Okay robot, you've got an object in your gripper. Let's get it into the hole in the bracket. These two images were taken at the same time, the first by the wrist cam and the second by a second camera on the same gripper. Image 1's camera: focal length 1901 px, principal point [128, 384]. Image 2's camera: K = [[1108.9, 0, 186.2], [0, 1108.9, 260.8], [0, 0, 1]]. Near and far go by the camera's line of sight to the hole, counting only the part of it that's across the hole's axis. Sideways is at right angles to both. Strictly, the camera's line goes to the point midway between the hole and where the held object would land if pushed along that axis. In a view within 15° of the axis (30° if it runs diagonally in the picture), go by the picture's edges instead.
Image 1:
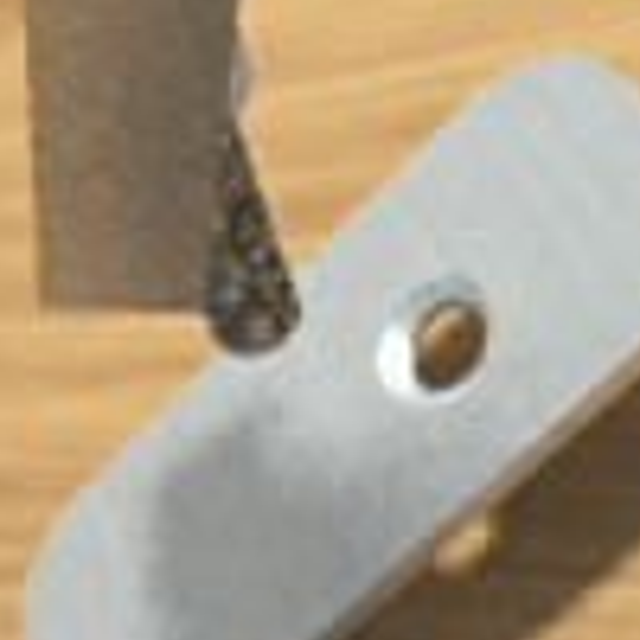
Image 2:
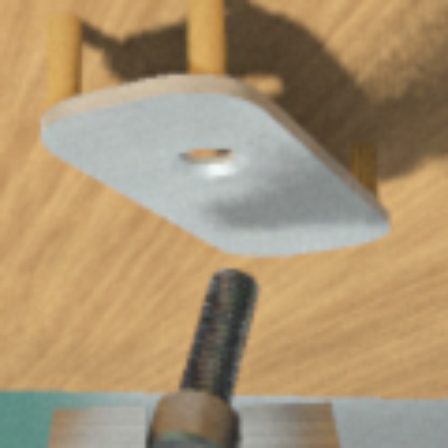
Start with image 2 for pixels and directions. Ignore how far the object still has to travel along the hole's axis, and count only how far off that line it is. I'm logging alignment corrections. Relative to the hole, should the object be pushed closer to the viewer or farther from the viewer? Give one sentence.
It should be pushed closer to the viewer.
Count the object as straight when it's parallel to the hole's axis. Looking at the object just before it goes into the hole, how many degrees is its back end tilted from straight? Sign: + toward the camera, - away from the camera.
+28°
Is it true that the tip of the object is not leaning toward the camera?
Yes
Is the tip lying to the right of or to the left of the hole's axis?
Right
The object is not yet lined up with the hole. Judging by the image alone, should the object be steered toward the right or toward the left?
Toward the left
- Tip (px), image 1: [256, 322]
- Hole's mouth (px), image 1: [436, 341]
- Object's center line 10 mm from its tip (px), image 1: [225, 240]
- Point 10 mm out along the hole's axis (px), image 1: [363, 301]
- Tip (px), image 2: [235, 284]
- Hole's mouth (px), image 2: [208, 163]
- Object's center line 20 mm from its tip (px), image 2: [207, 387]
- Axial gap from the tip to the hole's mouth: 18.2 mm
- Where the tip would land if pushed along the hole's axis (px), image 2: [231, 173]
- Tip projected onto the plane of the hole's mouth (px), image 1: [395, 393]
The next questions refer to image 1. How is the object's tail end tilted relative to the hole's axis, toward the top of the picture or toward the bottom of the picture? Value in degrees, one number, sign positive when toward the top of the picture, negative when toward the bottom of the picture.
28
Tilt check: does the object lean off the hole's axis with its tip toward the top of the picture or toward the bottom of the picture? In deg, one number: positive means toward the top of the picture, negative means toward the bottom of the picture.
-28
